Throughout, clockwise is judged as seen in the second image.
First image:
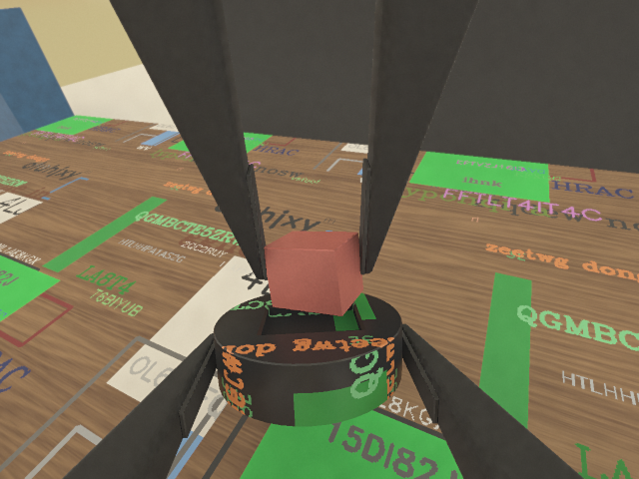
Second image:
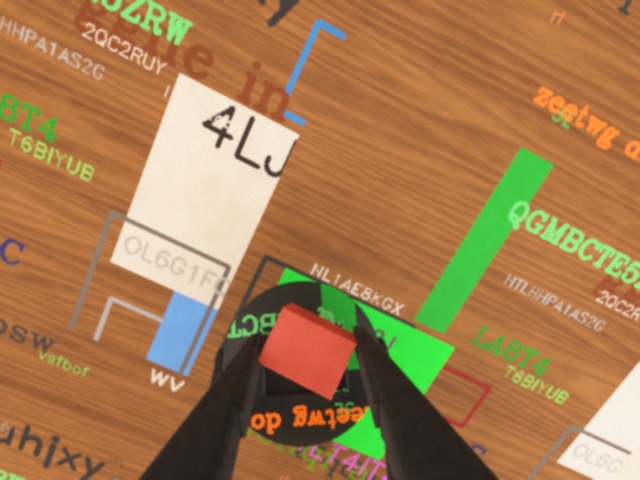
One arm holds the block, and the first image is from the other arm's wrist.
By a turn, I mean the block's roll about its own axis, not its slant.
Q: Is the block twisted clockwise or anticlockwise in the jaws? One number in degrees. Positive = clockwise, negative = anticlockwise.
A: 29
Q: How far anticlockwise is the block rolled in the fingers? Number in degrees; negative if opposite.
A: -29
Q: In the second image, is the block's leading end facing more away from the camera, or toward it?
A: Away
